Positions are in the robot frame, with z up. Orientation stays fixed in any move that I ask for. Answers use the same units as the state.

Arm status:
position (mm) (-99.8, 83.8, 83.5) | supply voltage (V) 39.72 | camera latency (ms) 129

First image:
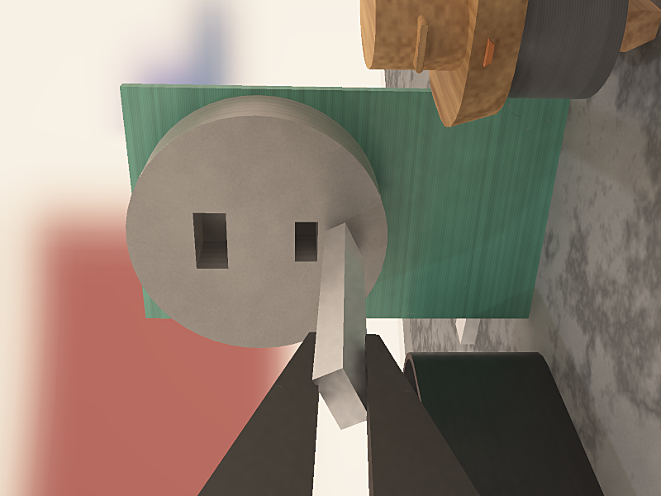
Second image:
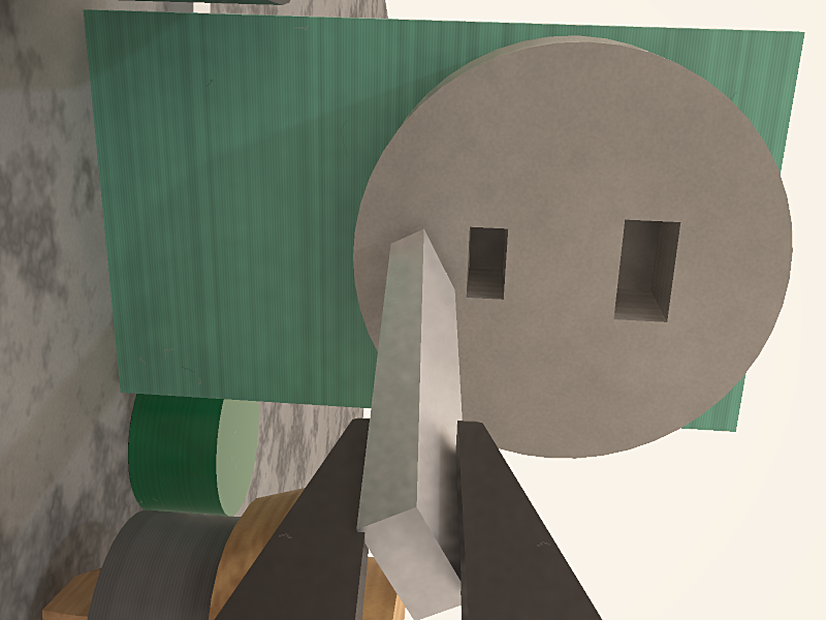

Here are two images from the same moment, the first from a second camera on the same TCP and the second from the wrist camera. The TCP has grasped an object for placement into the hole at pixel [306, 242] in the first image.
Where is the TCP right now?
(-99.8, 83.8, 83.5)
